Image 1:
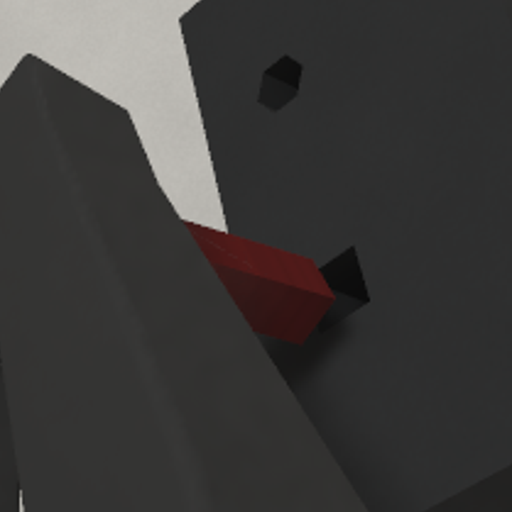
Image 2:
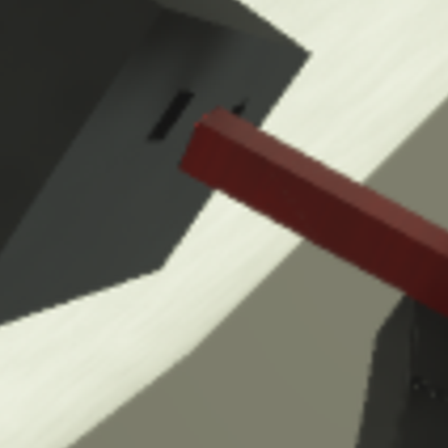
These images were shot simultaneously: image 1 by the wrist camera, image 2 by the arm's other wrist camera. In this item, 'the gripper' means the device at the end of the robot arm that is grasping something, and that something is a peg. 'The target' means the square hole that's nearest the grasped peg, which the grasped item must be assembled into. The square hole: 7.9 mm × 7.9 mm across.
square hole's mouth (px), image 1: (336, 289)
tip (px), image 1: (308, 302)
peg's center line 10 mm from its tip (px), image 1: (237, 281)
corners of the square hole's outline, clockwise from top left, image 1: (305, 278), (353, 244), (370, 301), (319, 334)
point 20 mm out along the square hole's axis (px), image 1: (211, 239)
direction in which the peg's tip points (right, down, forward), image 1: [0.88, 0.27, 0.39]
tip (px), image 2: (197, 136)
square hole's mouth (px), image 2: (170, 116)
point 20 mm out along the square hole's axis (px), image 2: (293, 209)
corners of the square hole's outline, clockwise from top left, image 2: (179, 90), (196, 92), (162, 141), (144, 142)
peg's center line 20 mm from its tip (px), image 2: (336, 212)
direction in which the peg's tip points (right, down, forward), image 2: [-0.88, -0.48, 0.00]
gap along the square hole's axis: 0.52 cm
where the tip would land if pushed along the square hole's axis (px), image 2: (166, 113)
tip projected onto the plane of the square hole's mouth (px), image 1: (339, 314)
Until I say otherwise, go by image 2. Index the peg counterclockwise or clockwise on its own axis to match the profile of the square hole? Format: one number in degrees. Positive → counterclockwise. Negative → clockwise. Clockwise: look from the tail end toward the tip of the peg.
-17
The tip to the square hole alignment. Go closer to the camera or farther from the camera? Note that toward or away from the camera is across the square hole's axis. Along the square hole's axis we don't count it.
farther
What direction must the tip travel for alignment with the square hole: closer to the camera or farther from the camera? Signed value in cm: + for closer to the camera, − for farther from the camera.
-0.32
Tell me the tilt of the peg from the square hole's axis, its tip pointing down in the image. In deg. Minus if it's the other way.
+8
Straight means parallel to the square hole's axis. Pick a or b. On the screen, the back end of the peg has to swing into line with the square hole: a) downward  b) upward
a
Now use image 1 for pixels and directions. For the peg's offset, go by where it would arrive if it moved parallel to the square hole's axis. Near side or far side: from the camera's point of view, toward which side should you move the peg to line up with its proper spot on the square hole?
Far side
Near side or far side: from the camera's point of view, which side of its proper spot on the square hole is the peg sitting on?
Near side
